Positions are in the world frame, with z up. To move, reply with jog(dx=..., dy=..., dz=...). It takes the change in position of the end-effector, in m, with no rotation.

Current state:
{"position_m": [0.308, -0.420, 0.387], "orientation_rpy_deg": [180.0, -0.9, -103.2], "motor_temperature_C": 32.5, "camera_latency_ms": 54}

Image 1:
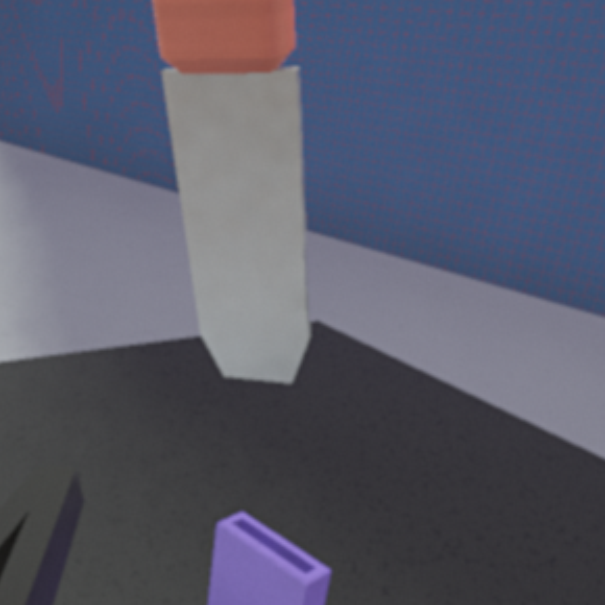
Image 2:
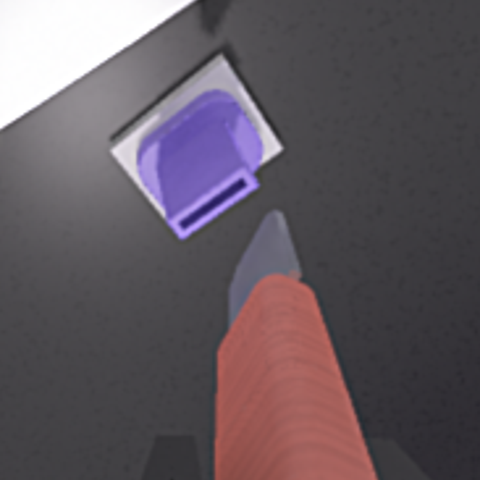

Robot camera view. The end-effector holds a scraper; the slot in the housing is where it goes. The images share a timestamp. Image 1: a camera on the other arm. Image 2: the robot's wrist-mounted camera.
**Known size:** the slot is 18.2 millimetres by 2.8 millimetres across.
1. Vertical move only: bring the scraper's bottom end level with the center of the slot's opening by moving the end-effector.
jog(dx=0.000, dy=0.000, dz=-0.030)
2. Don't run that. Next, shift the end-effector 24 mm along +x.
jog(dx=0.024, dy=0.000, dz=0.000)
